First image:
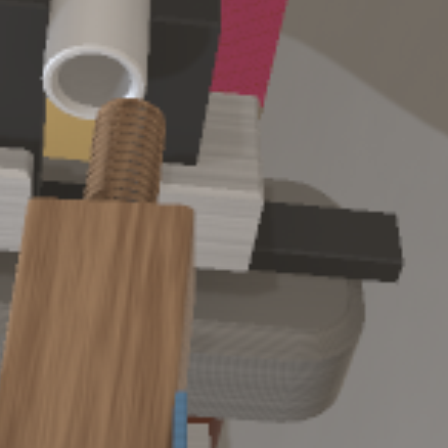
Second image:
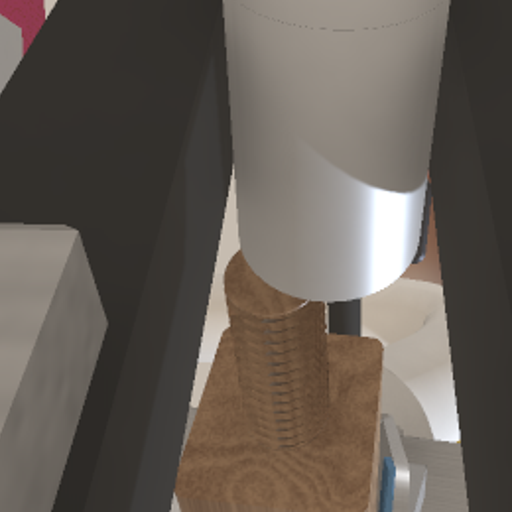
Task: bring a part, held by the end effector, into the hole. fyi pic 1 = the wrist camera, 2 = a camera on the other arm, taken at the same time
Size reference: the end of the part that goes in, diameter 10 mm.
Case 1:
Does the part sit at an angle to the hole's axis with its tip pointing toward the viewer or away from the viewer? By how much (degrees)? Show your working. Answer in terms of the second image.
Tip at (273, 270)
30 mm back along its center line: (291, 443)
If it were straight, that would be at (278, 440)
The difference has a component of 4.1 px toward the viewer
At about 8.52 px/mm, that's 4.1 / 8.52 = 0.5 mm
Its back end leans asin(0.5 / 30) = 1° that way, so its tip points away from the viewer
Answer: 1° away
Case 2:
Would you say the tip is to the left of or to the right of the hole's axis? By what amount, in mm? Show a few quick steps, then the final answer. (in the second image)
Tip at (273, 270), hole at (330, 229)
Gap along the axis ≈ 10.4 mm
Pushed straight in, it lands at (271, 191)
Its miss has a component of 58.8 px to the left
Scale that way ≈ 11.6 px/mm
Offset = 58.8 / 11.6 = 5.1 mm
Answer: 5.1 mm left
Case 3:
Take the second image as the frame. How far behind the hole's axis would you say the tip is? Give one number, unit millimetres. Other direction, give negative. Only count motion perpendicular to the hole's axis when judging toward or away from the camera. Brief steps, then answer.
Tip at (273, 270), hole at (330, 229)
Gap along the axis ≈ 10.4 mm
Pushed straight in, it lands at (271, 191)
Its miss has a component of 39.2 px away from the viewer
Scale that way ≈ 8.46 px/mm
Offset = 39.2 / 8.46 = 4.6 mm
Answer: 4.6
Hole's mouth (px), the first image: (94, 85)
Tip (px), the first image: (130, 120)
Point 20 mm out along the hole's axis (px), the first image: (85, 190)
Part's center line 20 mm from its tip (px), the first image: (116, 234)
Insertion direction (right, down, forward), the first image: [0.02, -0.80, 0.59]
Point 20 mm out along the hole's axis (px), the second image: (325, 371)
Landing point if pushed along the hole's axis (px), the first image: (133, 67)
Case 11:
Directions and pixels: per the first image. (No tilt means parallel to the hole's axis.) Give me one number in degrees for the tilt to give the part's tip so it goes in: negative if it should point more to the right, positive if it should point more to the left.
+3°
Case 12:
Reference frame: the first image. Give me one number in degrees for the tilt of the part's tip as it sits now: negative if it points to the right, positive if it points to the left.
-3°
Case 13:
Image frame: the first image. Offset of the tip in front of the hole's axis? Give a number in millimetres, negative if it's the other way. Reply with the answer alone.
4.1
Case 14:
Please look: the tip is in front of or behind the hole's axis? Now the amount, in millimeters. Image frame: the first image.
4.1 mm in front
